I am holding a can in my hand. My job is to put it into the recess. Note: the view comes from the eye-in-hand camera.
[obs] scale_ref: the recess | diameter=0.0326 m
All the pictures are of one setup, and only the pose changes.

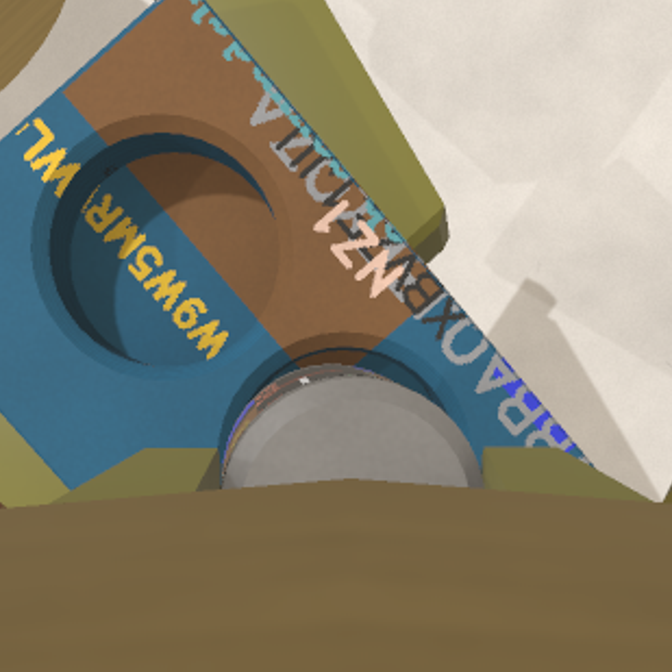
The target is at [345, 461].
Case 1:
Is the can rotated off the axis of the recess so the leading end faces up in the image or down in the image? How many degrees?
4 degrees up
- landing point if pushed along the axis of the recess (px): [330, 464]
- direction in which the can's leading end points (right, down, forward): [-0.10, -0.18, 0.98]

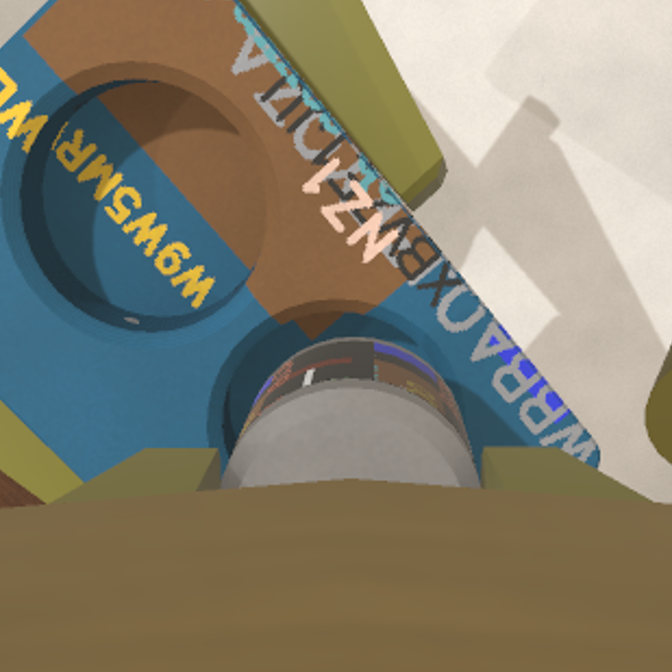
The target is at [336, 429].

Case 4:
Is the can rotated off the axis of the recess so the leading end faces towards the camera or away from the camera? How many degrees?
0 degrees
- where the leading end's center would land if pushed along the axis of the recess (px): [352, 415]
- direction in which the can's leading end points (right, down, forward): [0.03, -0.34, 0.94]

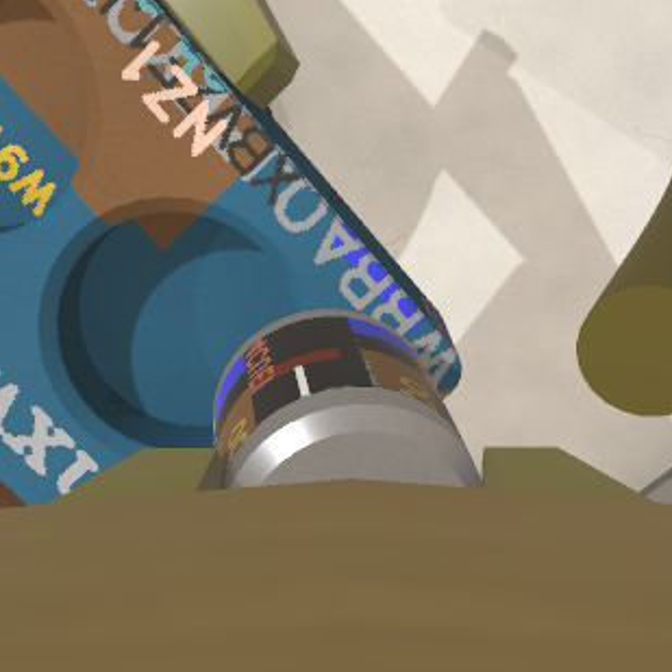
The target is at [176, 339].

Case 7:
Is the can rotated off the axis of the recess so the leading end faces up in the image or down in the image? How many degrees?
10 degrees up
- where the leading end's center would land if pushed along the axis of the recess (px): [324, 391]
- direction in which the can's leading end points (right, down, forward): [-0.14, -0.50, 0.85]

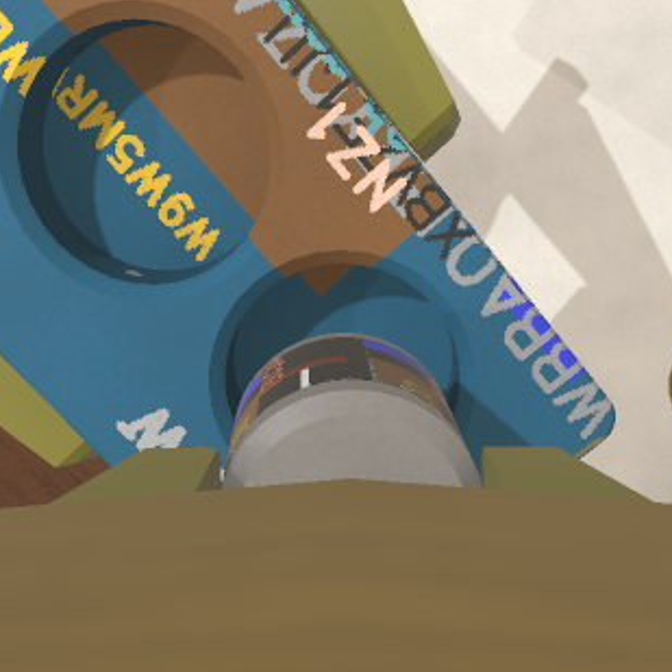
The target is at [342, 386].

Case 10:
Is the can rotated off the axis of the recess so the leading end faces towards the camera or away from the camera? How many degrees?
0 degrees
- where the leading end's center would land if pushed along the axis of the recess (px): [343, 414]
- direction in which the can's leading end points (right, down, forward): [-0.04, -0.36, 0.93]
